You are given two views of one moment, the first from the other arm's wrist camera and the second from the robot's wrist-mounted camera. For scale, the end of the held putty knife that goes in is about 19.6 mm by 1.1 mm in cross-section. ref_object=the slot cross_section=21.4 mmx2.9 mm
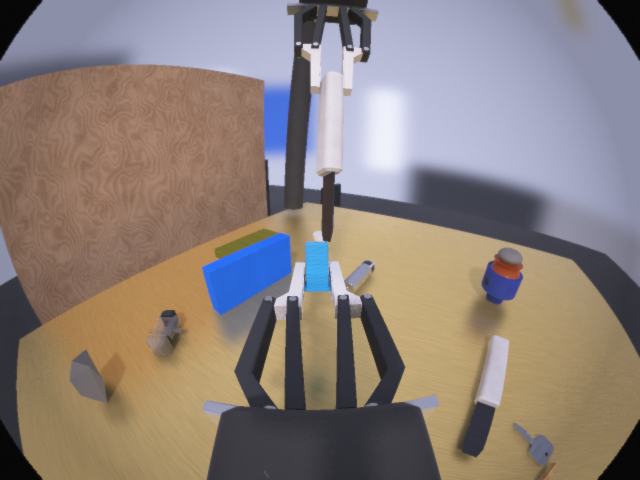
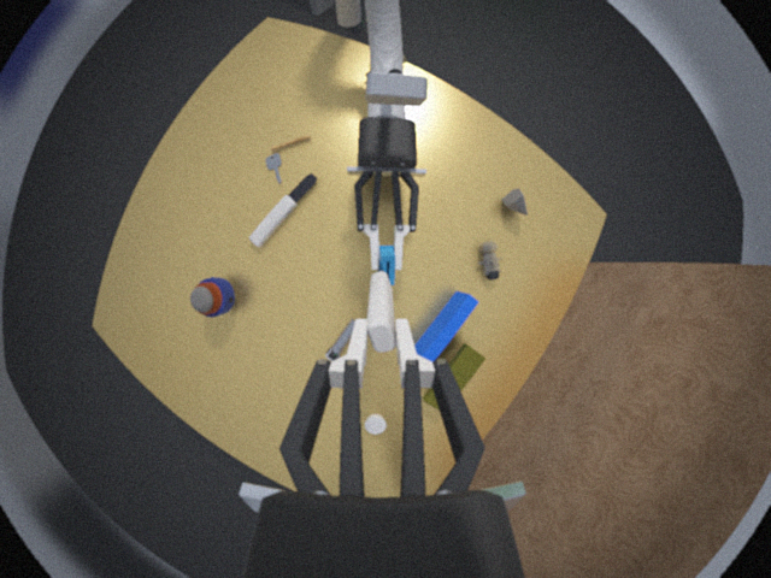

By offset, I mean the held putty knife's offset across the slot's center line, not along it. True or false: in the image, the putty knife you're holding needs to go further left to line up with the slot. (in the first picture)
True

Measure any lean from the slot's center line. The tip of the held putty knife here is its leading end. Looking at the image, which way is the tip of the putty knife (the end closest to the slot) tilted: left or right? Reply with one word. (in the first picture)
left

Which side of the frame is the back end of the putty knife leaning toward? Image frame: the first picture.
Right

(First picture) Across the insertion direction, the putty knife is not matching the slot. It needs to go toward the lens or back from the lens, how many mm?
Back from the lens, 6.6 mm.

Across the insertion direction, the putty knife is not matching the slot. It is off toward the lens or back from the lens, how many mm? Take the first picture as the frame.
Toward the lens, 6.6 mm.
